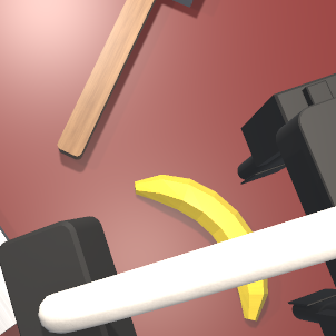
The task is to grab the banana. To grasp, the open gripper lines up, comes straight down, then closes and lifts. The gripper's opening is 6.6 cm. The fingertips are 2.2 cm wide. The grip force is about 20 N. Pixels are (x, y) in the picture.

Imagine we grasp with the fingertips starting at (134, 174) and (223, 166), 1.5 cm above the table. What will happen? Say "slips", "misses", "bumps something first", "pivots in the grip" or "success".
slips
